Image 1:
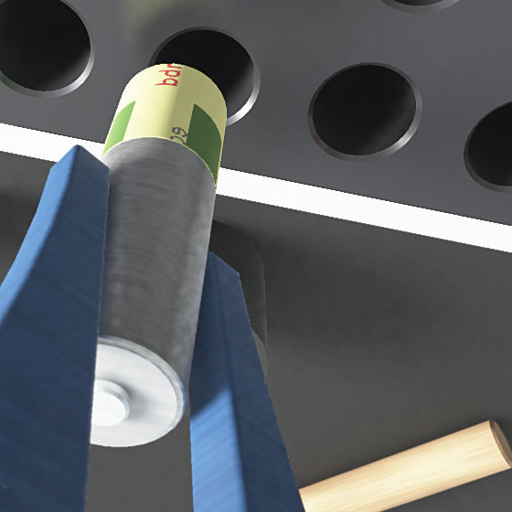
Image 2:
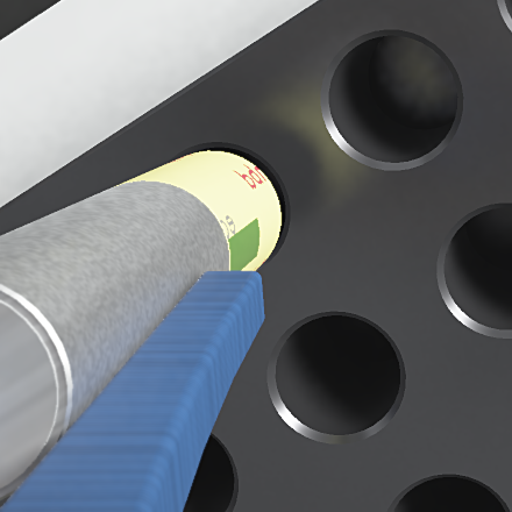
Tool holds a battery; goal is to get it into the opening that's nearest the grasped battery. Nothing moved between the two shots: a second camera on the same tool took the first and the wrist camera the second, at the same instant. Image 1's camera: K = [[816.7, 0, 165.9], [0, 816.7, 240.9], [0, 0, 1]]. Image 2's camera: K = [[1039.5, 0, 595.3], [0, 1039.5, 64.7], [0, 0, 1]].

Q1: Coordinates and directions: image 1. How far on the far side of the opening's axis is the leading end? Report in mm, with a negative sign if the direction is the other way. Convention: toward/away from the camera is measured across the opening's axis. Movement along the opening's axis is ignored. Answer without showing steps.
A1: -0.4
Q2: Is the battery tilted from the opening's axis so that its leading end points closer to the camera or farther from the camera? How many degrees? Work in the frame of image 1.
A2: 1 degree closer
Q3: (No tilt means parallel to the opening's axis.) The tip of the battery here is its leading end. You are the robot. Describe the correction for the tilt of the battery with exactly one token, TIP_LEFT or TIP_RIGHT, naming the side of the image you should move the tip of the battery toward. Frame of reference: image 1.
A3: TIP_LEFT
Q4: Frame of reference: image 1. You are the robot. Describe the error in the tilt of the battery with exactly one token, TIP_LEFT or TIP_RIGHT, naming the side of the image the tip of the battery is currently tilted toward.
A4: TIP_RIGHT
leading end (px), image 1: (173, 111)
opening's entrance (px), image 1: (203, 80)
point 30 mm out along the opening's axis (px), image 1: (195, 199)
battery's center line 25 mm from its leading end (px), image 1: (145, 223)
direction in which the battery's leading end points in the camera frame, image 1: [0.13, -0.61, 0.78]
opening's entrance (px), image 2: (219, 211)
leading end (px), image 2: (213, 217)
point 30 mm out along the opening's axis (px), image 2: (101, 297)
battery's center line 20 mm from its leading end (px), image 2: (141, 264)
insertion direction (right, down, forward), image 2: [-0.01, -0.11, 0.99]
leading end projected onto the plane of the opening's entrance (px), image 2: (245, 193)
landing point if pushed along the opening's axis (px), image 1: (177, 76)
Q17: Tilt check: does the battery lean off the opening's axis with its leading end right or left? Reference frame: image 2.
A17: left
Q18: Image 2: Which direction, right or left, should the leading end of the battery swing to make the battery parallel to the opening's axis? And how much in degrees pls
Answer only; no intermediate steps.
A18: 2 degrees right
